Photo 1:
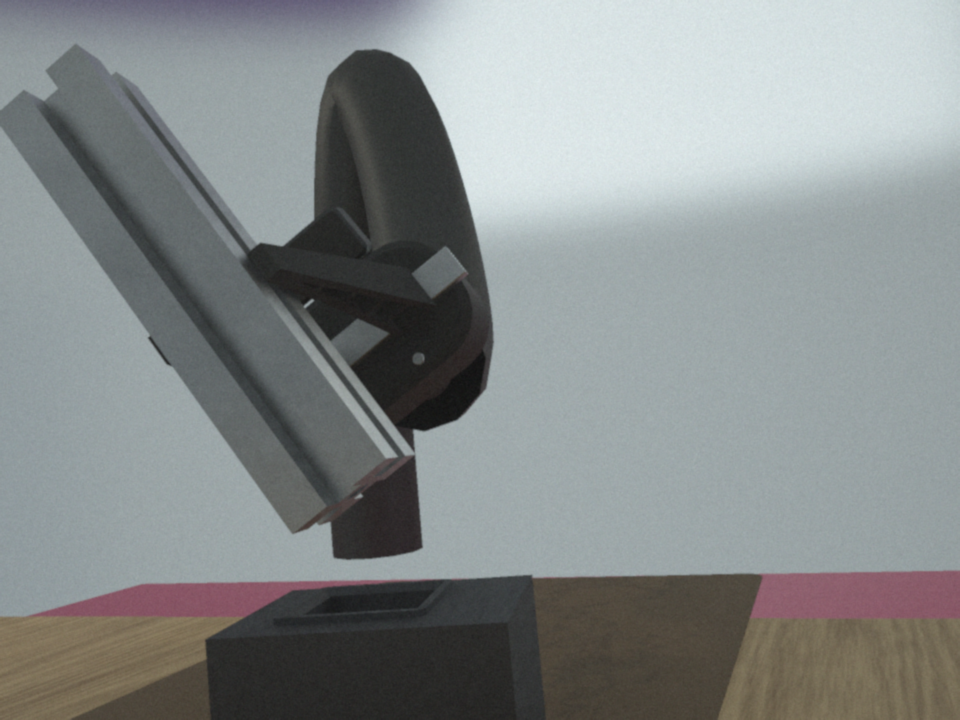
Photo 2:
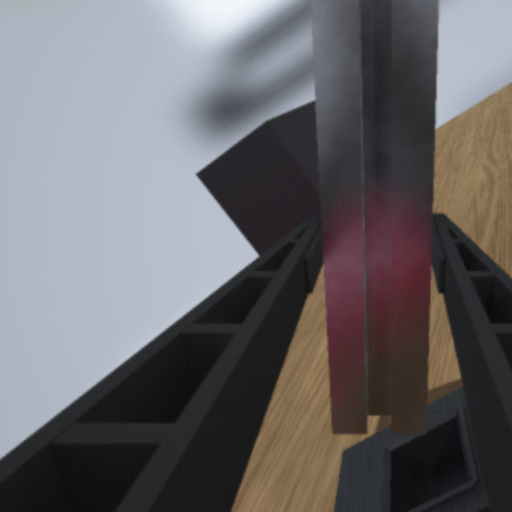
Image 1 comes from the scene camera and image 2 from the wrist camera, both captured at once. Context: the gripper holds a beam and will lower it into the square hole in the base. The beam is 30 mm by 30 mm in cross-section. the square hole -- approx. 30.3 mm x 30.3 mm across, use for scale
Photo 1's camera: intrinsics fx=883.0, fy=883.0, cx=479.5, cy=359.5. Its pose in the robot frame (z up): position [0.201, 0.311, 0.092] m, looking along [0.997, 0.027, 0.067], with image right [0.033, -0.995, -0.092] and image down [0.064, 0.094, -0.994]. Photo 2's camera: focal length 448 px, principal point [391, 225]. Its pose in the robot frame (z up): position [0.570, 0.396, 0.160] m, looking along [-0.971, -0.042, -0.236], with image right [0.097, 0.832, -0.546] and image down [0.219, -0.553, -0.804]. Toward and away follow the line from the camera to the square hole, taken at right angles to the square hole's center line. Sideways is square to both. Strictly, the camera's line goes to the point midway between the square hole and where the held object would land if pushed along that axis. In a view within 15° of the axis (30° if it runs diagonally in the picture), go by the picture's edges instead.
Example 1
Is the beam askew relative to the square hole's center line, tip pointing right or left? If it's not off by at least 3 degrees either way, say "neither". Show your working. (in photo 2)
Tip at [380, 402]
50 mm back along its center line: [379, 270]
If it were straight, that would be at [294, 292]
The difference has a component of 77.1 px right
At about 3.17 px/mm, that's 77.1 / 3.17 = 24.3 mm
Its top leans asin(24.3 / 50) = 29° that way, so its tip points left
Answer: left
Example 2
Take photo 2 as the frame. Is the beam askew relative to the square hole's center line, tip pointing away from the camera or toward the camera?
away
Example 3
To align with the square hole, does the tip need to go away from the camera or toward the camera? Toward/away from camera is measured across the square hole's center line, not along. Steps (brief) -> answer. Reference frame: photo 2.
Photo 2: tip at [380, 402], square hole at [422, 460]
Photo 1: tip at [357, 492], square hole at [368, 597]
Let g be the gap along the axis, d the offset away from photo 2's camera, and s the offset to the right in photo 2
s ≈ 0.8 mm
In photo 2 it looks 23.0 mm out along the axis: 0.79 g + 0.61 d = 23.0
In photo 1 it looks 26.6 mm out along the axis: 0.98 g - 0.18 d - 0.02 s = 26.6
Solving: g = 27.5 mm, d = 2.0 mm
Answer: toward
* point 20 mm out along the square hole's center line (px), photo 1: [361, 519]
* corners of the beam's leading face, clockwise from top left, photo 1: [292, 534], [386, 458], [415, 454], [332, 521]
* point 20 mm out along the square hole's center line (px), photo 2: [392, 421]
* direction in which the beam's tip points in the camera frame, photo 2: [0.00, 0.95, 0.31]
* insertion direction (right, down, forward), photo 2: [0.55, 0.80, 0.24]
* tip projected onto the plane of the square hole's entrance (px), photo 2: [422, 456]
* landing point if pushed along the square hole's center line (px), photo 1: [366, 599]
